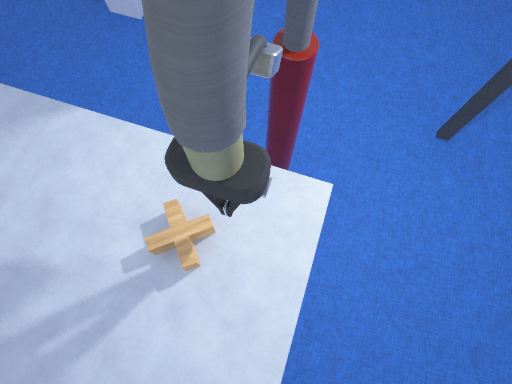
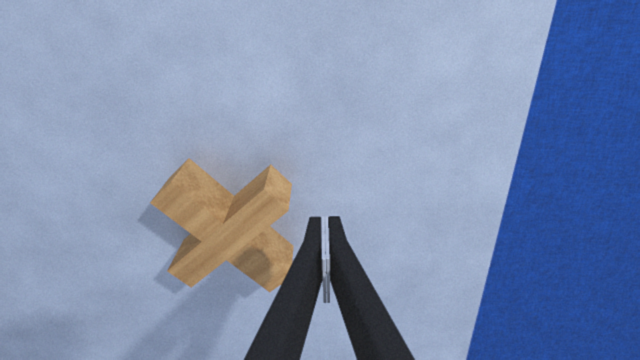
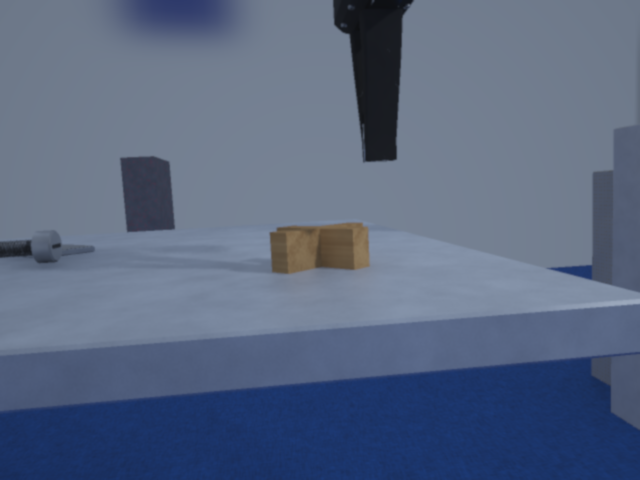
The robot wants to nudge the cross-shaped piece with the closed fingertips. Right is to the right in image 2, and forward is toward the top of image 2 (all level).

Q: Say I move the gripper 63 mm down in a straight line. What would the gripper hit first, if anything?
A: Nothing
